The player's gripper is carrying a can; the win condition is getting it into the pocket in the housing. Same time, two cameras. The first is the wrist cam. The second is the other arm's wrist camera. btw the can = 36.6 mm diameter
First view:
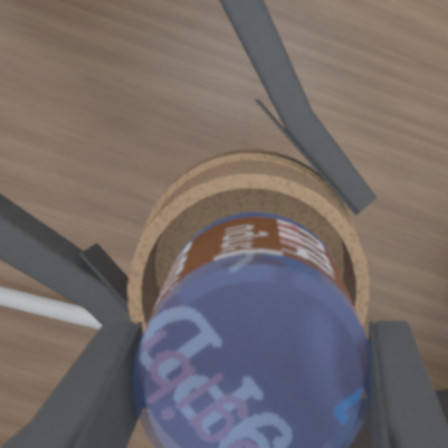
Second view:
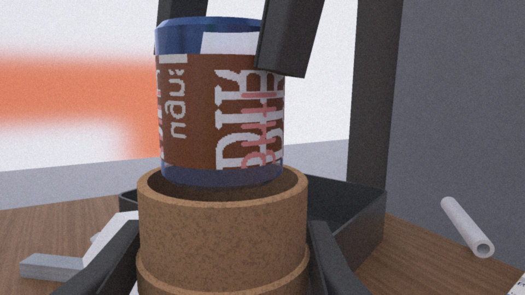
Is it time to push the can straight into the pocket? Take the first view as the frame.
Yes. It's lined up and straight, so guide it straight in.
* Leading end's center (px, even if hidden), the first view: (254, 296)
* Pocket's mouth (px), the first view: (250, 293)
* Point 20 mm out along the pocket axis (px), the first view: (249, 328)
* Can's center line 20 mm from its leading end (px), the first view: (254, 330)
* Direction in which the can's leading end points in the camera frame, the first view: [-0.09, -0.11, 0.99]
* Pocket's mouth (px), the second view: (224, 176)
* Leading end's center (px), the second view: (223, 174)
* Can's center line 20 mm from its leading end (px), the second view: (222, 109)
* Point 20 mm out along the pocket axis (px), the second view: (223, 110)
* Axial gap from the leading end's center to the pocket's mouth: 0.2 mm
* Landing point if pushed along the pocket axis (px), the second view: (223, 175)
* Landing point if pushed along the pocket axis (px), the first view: (254, 295)
